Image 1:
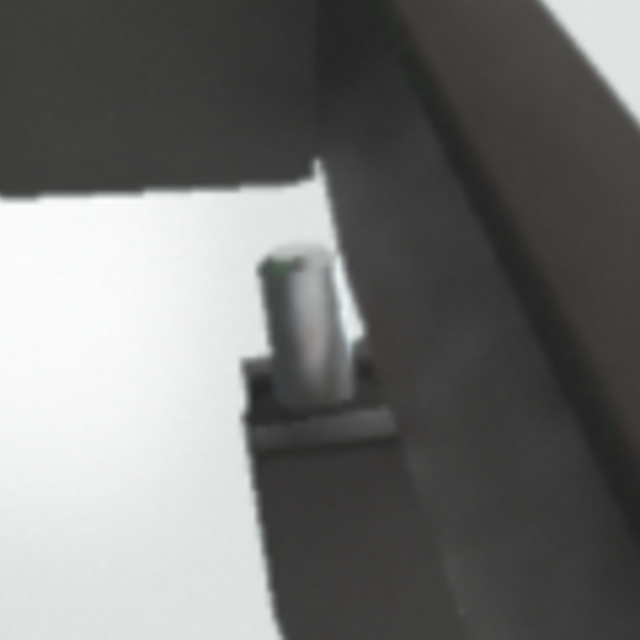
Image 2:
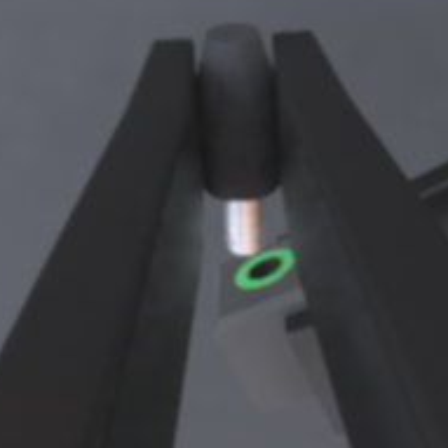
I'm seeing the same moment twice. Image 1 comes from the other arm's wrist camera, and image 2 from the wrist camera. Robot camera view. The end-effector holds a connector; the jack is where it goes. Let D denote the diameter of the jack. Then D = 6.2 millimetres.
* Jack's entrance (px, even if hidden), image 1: (126, 125)
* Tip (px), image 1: (294, 249)
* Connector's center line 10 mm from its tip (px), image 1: (316, 391)
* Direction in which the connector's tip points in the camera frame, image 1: [-0.15, -0.99, -0.08]
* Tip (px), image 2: (246, 248)
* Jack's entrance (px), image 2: (264, 268)
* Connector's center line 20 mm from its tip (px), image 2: (238, 124)
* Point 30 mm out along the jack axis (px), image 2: (182, 106)
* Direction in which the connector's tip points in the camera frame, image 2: [0.05, 0.91, 0.41]
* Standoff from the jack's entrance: 10 mm
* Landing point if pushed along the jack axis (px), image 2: (273, 300)
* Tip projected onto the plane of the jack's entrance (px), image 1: (293, 125)
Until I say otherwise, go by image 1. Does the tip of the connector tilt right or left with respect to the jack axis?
Left
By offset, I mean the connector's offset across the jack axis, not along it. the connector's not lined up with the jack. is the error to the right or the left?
to the right
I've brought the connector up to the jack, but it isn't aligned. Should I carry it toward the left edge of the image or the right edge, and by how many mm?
The left edge, 11 mm
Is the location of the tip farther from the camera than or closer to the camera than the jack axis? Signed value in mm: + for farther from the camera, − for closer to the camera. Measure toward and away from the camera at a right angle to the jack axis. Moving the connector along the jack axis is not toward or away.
-1
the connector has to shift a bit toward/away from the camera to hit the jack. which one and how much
away, 1 mm
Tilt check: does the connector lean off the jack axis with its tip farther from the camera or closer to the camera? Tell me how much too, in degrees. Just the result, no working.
20.8 deg farther
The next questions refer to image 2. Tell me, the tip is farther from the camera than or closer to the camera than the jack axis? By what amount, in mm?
11 mm closer
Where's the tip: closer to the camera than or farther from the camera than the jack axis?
Closer
